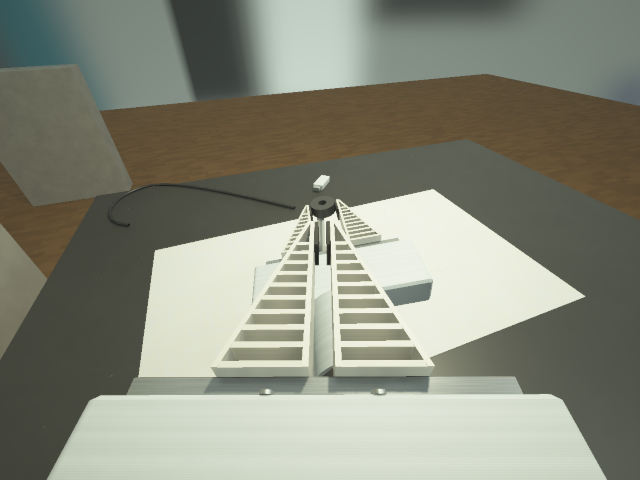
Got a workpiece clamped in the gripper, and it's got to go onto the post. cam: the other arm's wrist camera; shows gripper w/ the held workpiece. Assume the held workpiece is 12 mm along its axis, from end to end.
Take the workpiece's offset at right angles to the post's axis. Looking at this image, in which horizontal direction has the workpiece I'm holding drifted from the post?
To the right.

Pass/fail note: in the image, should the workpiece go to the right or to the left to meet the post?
To the left

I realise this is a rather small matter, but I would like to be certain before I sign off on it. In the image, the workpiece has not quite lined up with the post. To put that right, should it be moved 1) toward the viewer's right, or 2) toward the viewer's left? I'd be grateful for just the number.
2

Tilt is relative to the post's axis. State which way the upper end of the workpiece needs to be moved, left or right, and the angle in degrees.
Right, 7 degrees
